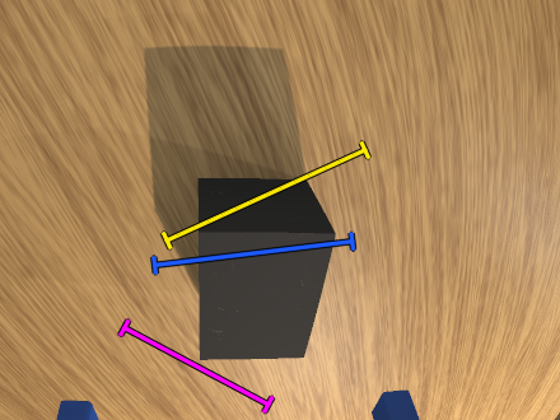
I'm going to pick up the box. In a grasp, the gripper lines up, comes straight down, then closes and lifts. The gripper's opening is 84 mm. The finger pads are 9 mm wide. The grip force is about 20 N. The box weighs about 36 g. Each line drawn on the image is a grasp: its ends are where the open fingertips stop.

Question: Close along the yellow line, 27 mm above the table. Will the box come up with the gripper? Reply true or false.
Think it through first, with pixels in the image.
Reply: Open fingertips: (166, 240) and (364, 150)
Way in: clear.
The fingers overlap it by 18 mm from their tips.
They meet a corner or a slope.
That's too steep for friction to hold.
Answer: false
